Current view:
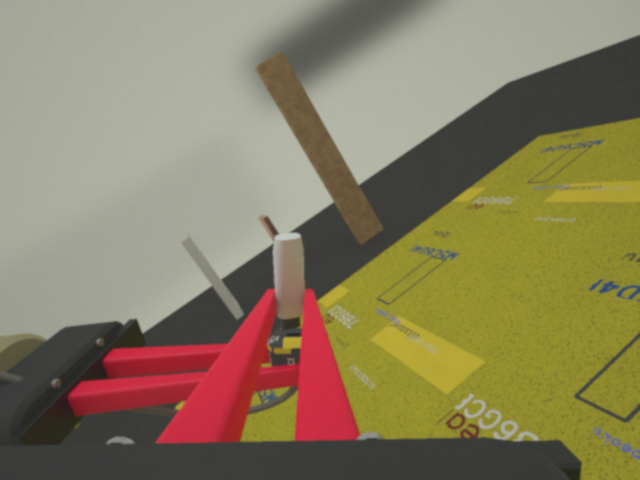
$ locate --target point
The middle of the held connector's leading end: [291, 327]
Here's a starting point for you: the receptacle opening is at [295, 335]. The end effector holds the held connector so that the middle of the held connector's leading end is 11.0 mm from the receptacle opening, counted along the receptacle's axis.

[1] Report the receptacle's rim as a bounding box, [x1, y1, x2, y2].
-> [286, 333, 305, 337]
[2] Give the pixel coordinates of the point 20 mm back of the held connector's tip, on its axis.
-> [289, 286]
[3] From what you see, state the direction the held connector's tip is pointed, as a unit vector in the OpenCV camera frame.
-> [0.01, 0.92, 0.40]
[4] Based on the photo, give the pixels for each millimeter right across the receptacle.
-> 2.2
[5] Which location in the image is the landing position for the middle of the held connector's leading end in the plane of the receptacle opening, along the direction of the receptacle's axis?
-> [294, 349]
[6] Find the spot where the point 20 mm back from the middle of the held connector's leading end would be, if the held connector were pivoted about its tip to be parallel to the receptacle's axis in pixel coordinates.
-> [284, 285]
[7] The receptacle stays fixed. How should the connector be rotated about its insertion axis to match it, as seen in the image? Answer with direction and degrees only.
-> clockwise 25 degrees
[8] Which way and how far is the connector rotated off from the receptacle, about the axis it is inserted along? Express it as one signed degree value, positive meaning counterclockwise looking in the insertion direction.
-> +25°
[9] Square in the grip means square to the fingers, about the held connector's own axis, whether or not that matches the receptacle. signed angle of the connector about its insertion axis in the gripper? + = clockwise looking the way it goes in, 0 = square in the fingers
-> -17°
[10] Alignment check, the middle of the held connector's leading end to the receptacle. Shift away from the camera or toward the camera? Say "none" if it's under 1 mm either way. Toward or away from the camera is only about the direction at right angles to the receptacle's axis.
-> away
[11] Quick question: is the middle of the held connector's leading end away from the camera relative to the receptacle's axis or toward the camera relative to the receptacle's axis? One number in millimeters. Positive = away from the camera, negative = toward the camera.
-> -11
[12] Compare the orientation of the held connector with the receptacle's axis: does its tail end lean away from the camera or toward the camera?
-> toward
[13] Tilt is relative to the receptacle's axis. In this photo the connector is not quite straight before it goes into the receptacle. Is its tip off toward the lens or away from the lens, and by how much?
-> Away from the lens, 4°
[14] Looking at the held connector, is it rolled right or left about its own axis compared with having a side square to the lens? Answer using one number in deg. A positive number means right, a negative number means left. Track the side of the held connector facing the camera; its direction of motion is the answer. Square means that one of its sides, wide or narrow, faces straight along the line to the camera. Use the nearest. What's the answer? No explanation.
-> 14
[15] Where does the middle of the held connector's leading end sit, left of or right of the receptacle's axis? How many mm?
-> left, 1 mm
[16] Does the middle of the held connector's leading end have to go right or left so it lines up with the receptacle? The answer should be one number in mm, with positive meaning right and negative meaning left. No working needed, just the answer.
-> 1
